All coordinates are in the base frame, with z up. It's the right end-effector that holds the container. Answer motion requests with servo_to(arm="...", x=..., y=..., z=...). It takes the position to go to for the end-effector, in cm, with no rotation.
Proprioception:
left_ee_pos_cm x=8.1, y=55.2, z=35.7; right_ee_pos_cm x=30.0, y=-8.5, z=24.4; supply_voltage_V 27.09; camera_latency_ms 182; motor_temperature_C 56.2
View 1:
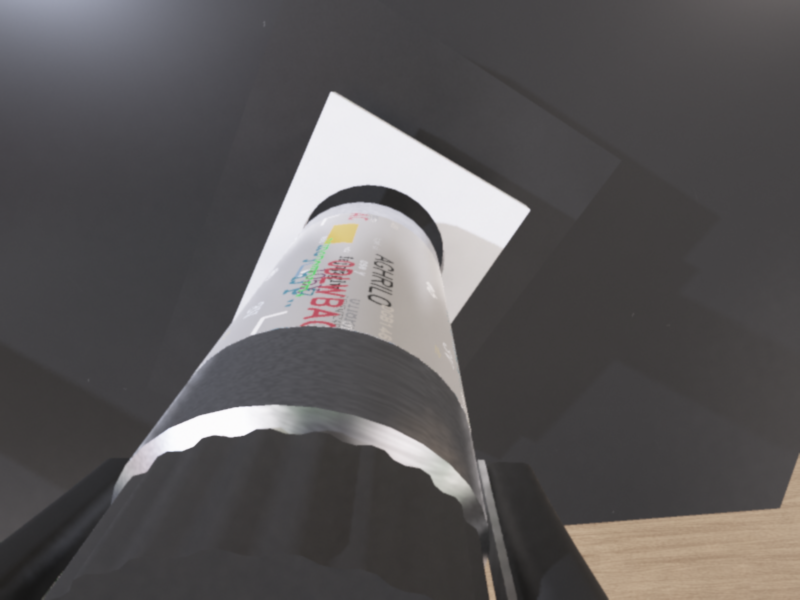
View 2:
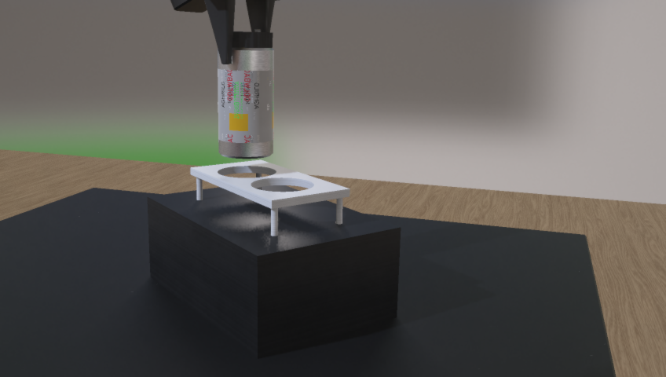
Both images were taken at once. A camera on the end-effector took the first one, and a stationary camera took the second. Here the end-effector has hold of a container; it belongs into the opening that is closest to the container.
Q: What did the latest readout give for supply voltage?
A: 27.09 V

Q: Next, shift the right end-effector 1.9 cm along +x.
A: servo_to(arm="right", x=31.9, y=-8.5, z=24.4)
